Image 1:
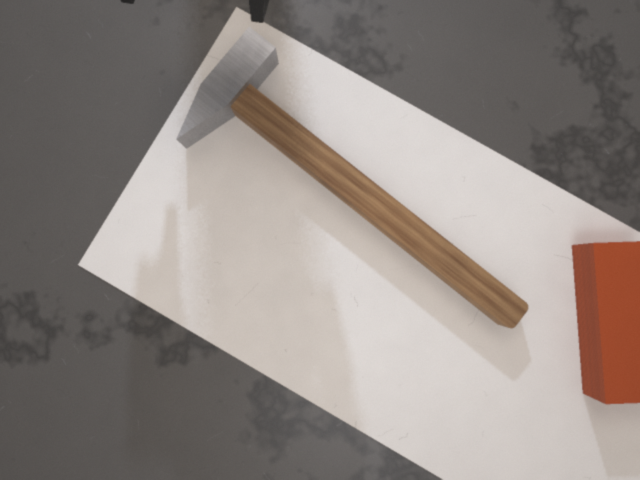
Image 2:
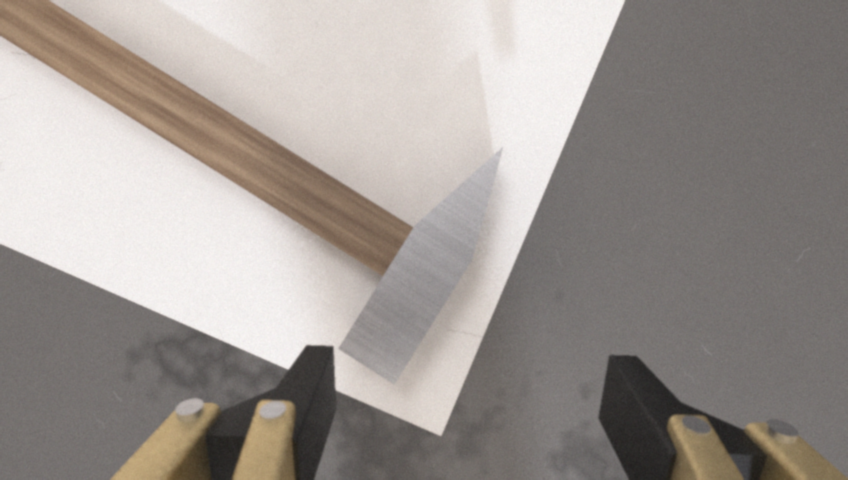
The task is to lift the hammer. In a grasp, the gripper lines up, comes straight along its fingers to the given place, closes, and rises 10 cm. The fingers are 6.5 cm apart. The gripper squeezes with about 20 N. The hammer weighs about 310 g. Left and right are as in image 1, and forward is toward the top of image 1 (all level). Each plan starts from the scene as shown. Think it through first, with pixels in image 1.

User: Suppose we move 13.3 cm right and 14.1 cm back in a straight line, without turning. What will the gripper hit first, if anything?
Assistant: Path of the gripper's tip: (196, 1) to (440, 256)
Height above the table: 6.4 cm to 6.4 cm
Nothing is in the way.
Answer: Nothing

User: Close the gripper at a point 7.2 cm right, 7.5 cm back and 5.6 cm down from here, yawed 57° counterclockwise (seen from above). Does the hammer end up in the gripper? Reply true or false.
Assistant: Open fingertips: (292, 195) and (355, 124)
Their height above the table: 0.8 cm
Way in: clear.
The fingers overlap it by 1.3 cm from their tips.
Width at the pads: 2.1 cm
Once gripped, the pads press on it head-on.
Weight: about 310 g
Center of mass: (253, 103)
The pads can hold that.
Answer: true

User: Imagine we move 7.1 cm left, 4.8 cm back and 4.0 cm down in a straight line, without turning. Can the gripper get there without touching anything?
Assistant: Path of the gripper's tip: (196, 1) to (101, 112)
Height above the table: 6.4 cm to 2.4 cm
Nothing is in the way.
Answer: Yes.
